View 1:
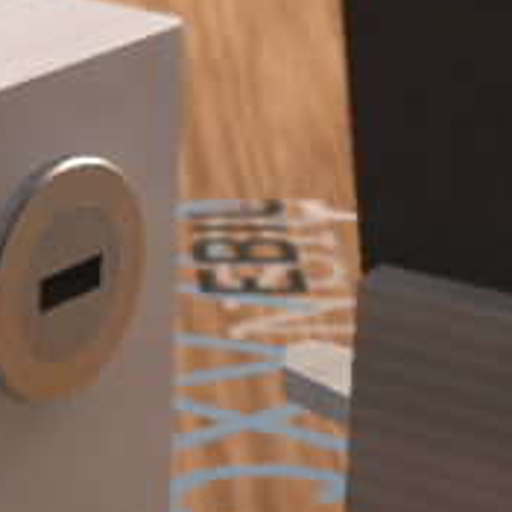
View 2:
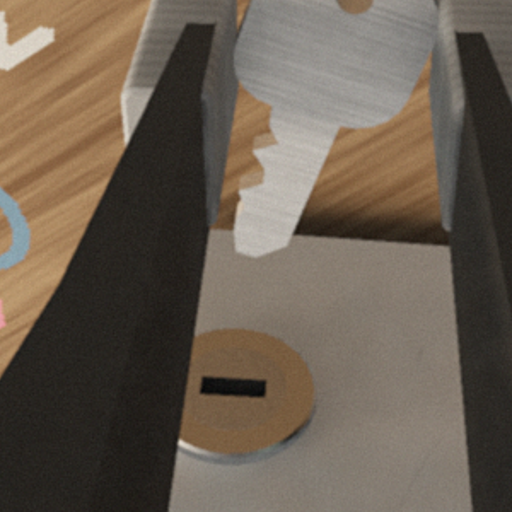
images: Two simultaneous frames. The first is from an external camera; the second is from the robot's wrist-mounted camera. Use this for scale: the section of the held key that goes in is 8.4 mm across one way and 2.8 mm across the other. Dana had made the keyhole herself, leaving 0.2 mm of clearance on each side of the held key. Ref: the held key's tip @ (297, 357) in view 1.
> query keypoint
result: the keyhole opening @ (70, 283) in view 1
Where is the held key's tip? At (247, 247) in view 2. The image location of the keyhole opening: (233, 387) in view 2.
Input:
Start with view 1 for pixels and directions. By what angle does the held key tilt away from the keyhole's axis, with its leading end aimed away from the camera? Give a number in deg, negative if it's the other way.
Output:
+13
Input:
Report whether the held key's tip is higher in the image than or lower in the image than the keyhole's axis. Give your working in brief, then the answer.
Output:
Leading end at (297, 357), keyhole at (70, 283)
Gap along the axis ≈ 24.7 mm
Pushed straight in, it lands at (66, 289)
Its miss has a component of 7.4 px down in the image
Scale that way ≈ 11.3 px/mm
Offset = 7.4 / 11.3 = 0.7 mm
Final answer: lower
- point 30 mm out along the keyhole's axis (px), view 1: (354, 366)
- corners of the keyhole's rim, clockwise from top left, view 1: (39, 280), (101, 252), (100, 286), (39, 314)
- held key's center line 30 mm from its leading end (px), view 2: (328, 52)
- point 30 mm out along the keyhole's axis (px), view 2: (244, 215)
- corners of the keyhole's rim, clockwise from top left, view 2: (201, 376), (266, 380), (265, 398), (199, 394)
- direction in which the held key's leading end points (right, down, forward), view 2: [-0.37, 0.79, 0.49]
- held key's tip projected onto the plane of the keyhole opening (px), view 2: (237, 384)
